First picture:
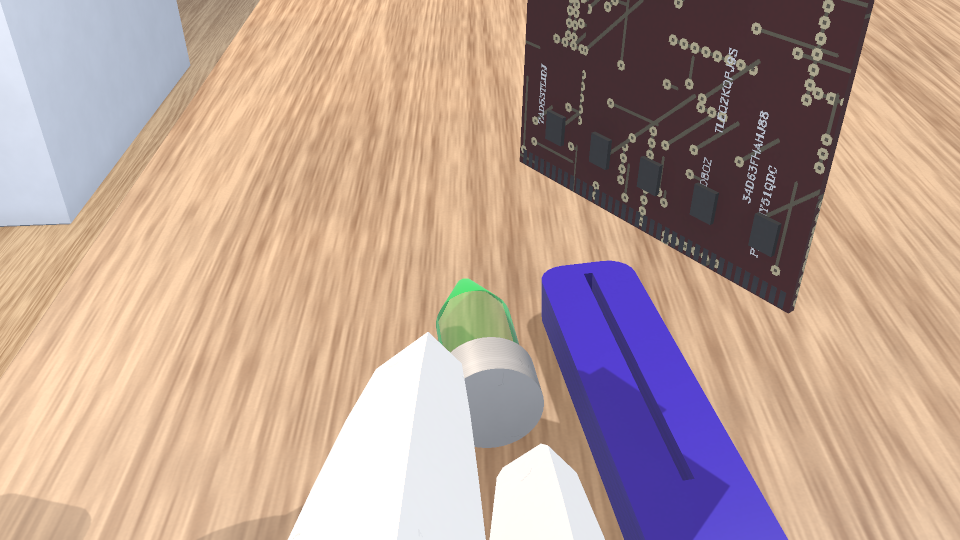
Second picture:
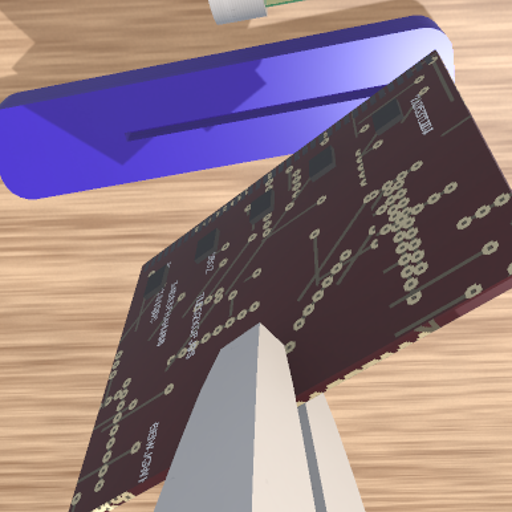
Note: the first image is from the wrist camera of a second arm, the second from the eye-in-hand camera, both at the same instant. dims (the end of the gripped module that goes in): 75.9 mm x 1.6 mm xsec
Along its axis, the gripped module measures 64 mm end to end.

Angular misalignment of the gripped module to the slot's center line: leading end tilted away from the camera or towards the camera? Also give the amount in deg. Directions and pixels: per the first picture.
1° away
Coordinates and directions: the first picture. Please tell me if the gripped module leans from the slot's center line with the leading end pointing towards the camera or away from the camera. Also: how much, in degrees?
1° away
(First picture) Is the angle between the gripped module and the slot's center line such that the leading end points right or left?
left
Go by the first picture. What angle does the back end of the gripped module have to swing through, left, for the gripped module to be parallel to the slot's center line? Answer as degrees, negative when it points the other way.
3
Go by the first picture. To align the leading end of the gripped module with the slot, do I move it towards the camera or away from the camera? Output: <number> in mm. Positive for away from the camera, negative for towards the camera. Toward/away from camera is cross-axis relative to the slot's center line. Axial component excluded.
0
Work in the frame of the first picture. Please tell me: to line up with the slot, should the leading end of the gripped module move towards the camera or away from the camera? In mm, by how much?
0 mm
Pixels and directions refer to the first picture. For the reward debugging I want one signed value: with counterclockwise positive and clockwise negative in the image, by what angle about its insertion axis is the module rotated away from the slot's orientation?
29°
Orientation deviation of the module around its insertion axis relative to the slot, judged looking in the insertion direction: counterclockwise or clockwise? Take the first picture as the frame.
counterclockwise
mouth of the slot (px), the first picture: x=630, y=360
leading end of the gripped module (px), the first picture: x=639, y=227
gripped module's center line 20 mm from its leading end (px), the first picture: x=650, y=140
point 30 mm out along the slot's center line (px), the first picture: x=637, y=249
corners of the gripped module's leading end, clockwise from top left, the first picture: x=524, y=164, x=529, y=162, x=786, y=307, x=780, y=310
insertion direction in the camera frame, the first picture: [0.04, 0.84, 0.54]
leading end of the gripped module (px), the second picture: x=275, y=170
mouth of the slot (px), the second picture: x=275, y=109
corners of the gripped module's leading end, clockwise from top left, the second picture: x=147, y=261, x=427, y=54, x=432, y=61, x=152, y=265
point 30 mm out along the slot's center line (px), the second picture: x=275, y=159
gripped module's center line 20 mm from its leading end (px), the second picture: x=274, y=224
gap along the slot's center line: 35 mm
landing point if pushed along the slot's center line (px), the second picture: x=275, y=109
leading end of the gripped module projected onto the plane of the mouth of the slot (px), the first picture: x=630, y=360
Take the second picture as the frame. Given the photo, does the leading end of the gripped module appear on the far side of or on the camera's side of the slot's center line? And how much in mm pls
0 mm
